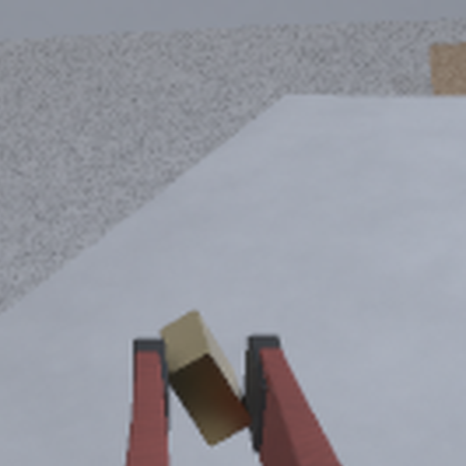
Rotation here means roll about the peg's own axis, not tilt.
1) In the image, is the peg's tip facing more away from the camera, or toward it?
away
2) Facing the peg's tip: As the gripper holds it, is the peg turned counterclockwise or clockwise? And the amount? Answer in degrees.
30° clockwise
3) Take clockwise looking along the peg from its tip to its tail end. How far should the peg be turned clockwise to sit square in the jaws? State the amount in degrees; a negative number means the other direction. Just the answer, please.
-30
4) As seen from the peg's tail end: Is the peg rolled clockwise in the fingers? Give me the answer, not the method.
no
